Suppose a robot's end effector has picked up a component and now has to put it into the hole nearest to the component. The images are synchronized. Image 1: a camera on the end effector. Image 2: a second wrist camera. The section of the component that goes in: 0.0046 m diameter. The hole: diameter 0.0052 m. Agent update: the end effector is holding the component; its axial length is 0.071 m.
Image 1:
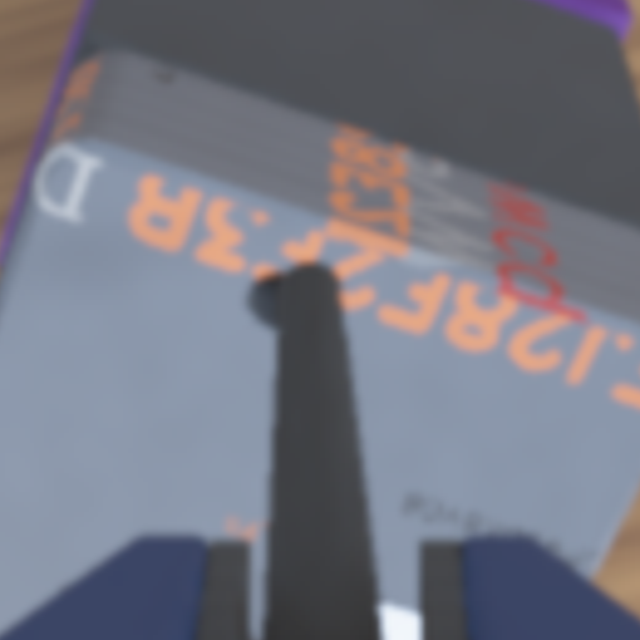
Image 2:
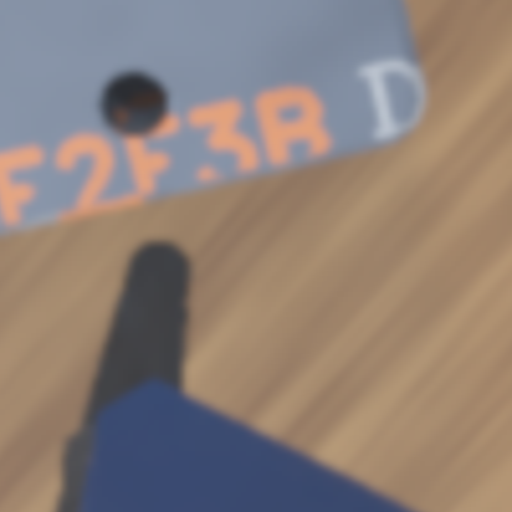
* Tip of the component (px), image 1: (310, 287)
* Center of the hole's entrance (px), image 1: (279, 301)
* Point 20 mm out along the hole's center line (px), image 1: (267, 439)
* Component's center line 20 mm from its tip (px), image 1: (316, 440)
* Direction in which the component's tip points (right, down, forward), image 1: [-0.04, -0.42, 0.91]
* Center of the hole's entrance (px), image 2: (135, 105)
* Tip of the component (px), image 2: (159, 269)
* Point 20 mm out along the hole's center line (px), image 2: (122, 192)
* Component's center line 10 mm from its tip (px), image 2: (148, 327)
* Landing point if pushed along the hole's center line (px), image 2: (164, 209)
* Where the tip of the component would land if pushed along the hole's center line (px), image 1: (314, 211)
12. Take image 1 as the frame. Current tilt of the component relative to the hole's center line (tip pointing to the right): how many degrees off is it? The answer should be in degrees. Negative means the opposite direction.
-3
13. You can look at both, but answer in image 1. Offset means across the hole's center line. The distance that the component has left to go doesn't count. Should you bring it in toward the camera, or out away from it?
Out away from it
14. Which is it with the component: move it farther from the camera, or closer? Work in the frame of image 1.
Move it farther from the camera, 8 mm.
